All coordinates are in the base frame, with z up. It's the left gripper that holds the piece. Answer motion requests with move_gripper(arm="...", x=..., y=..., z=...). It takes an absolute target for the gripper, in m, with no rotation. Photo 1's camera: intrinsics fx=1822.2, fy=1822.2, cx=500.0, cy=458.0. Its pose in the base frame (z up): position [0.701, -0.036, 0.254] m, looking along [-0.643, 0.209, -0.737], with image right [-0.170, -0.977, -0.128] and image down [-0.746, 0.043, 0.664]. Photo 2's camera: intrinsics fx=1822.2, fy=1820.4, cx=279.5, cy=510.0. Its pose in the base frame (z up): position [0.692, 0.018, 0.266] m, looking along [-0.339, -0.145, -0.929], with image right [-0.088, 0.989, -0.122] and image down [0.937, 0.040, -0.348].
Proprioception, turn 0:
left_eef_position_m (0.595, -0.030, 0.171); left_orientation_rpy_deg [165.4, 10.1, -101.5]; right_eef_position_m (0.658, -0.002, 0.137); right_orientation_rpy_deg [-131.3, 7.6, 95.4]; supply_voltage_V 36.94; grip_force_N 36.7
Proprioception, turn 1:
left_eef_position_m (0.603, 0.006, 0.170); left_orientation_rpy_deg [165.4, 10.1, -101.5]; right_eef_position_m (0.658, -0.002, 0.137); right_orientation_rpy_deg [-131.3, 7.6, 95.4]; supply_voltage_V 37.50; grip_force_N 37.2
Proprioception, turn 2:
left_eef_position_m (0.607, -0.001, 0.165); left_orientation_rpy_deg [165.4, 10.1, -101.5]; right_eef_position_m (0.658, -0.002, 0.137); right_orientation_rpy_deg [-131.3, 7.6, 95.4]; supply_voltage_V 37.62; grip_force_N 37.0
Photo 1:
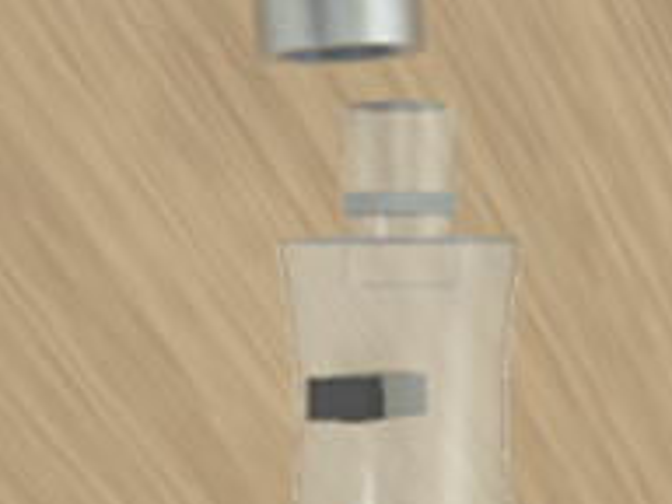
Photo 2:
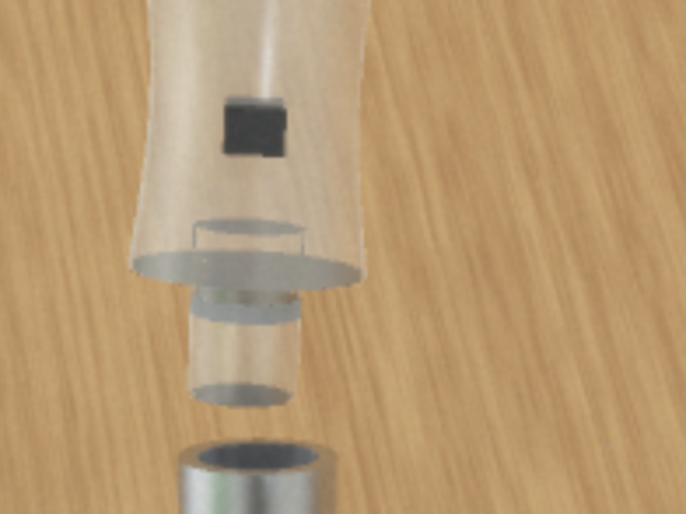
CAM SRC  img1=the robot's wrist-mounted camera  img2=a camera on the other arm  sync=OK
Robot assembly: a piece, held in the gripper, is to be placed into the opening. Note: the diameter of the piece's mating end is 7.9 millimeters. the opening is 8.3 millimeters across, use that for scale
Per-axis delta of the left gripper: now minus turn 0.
(0.012, 0.029, -0.006)
